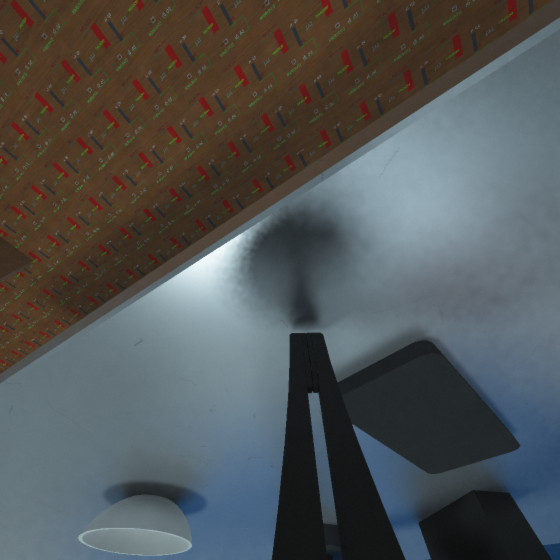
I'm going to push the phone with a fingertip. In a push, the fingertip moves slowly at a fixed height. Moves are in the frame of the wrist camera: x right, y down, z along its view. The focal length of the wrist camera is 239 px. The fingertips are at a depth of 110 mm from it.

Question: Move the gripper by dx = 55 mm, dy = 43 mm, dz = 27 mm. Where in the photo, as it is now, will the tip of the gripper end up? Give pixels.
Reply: (396, 398)

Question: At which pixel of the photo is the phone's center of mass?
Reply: (429, 421)

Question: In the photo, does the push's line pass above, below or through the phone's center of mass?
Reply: Through it

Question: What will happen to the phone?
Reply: It slides along with almost no turn.
